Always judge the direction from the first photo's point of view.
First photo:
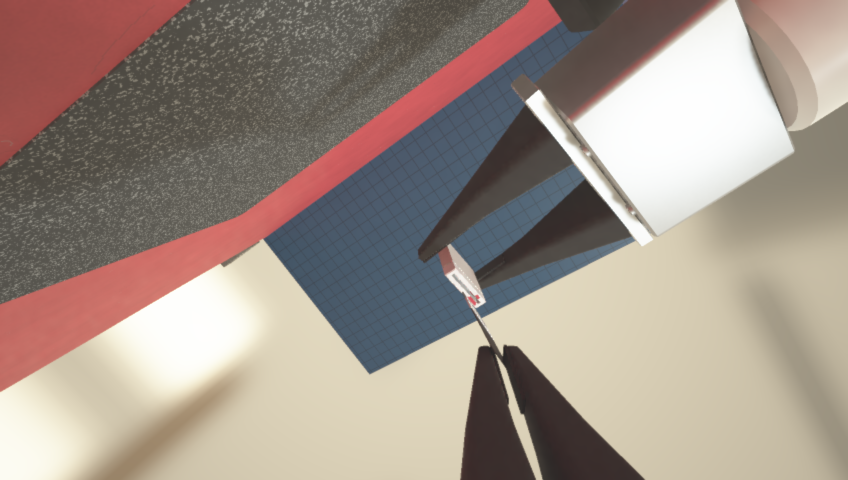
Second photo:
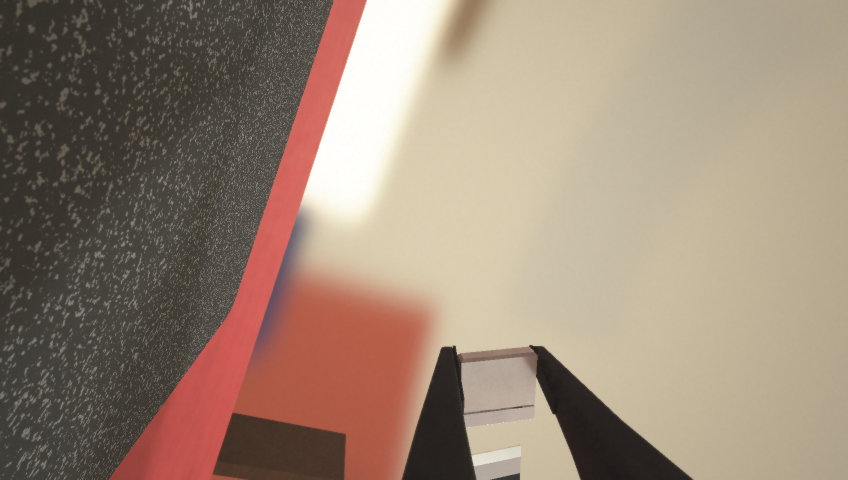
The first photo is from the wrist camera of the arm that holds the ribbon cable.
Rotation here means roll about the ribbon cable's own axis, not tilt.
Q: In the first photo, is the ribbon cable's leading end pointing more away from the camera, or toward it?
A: Away

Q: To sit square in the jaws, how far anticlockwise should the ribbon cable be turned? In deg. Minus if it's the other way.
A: -30
